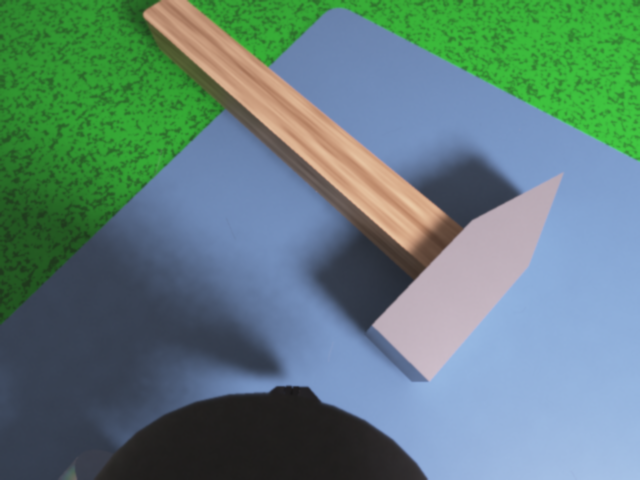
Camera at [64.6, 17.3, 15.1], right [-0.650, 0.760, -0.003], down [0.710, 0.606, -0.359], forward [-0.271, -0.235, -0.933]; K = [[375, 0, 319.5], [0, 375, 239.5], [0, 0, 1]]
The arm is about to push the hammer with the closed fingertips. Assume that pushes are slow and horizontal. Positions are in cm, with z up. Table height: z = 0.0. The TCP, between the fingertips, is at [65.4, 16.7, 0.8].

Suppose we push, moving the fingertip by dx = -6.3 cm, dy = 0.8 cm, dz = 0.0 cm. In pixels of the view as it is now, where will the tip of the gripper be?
[414, 273]

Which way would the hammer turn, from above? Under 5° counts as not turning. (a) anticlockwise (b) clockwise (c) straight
c

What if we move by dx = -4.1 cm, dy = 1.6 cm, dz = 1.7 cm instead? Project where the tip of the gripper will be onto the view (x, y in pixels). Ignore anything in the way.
[409, 324]

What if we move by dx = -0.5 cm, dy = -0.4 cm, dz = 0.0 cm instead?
[294, 372]
